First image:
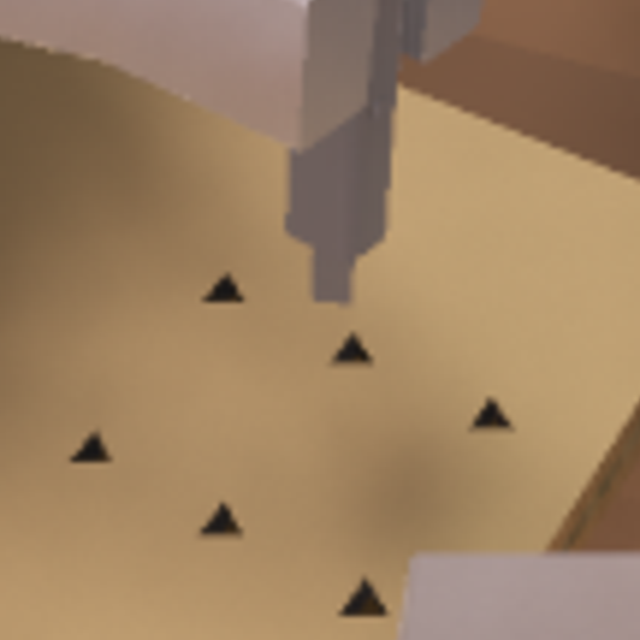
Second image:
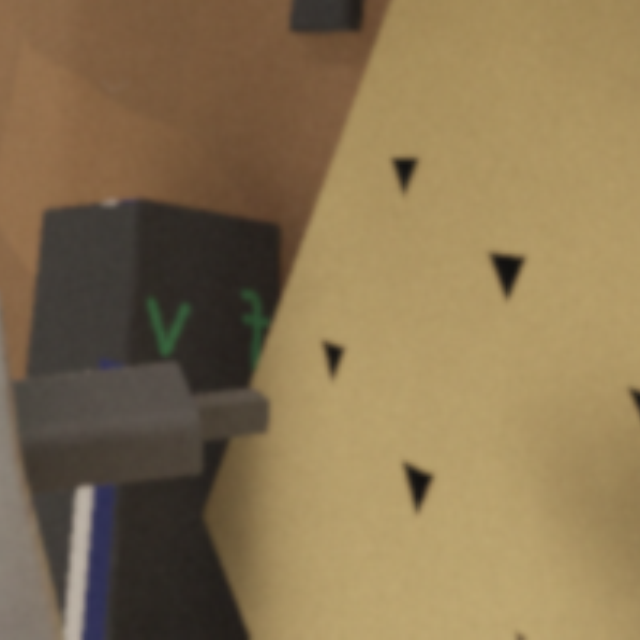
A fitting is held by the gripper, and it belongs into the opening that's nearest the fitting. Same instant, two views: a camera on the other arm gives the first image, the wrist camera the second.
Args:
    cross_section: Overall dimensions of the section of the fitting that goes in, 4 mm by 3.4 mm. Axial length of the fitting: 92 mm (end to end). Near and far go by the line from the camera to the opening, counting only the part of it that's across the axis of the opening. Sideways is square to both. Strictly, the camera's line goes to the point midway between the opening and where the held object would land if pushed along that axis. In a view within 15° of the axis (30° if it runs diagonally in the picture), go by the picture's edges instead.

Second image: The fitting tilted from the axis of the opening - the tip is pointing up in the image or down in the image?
Up
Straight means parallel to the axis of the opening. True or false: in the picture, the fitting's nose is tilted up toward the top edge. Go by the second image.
True
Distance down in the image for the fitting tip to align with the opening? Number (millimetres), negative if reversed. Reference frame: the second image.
4
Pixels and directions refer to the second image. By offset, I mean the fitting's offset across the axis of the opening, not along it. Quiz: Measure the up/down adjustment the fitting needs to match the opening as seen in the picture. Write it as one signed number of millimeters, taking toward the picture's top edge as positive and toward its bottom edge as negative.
-4 mm
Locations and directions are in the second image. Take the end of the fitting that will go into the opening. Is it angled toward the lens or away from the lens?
Toward the lens
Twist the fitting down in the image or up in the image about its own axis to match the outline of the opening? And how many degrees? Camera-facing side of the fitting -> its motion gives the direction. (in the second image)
Can't tell exactly from this view: somewhere between 7 degrees up and 21 degrees down. I'd look again from closer, or from another side.
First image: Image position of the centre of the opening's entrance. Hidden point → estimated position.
[352, 352]
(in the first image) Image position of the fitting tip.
[332, 295]
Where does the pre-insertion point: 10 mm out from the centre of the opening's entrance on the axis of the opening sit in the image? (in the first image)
[339, 295]
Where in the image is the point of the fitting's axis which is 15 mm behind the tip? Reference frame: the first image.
[339, 164]
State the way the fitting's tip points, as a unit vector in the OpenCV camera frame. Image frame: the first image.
[-0.12, 0.83, 0.54]
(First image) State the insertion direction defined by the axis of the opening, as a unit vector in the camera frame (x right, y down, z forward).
[0.03, 0.66, 0.75]
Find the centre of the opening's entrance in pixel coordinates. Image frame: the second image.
[417, 484]
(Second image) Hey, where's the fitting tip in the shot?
[264, 406]
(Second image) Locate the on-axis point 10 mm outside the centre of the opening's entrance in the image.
[321, 469]
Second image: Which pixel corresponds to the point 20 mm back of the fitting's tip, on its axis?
[59, 430]
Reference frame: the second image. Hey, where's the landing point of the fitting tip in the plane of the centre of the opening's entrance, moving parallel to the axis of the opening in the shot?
[415, 431]
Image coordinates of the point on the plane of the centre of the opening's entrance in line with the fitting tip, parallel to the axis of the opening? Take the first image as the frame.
[353, 387]
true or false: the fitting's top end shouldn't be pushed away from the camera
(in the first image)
true
